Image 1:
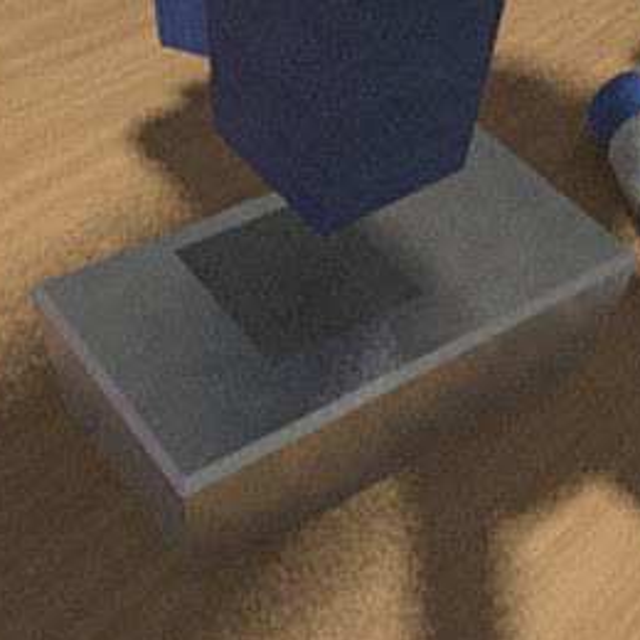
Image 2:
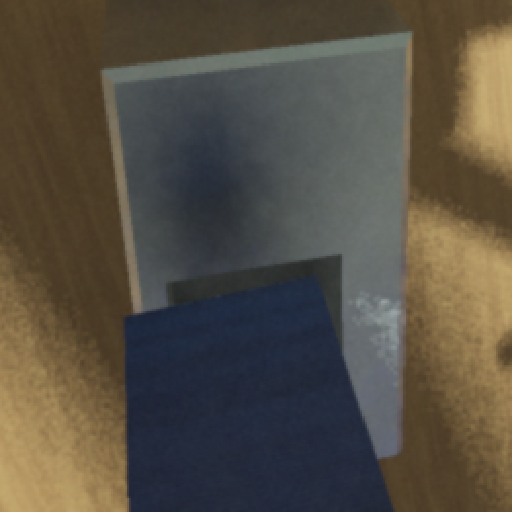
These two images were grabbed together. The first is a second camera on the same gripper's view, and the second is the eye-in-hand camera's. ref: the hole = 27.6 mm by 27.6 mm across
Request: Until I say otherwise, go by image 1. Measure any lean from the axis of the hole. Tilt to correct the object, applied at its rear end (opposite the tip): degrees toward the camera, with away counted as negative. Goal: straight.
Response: -2°
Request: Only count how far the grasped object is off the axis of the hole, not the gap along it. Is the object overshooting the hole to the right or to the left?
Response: right
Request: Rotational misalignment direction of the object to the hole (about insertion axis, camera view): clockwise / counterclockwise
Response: counterclockwise
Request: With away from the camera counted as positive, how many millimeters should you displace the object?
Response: -10.7 mm
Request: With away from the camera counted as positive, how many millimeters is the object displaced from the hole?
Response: 10.7 mm
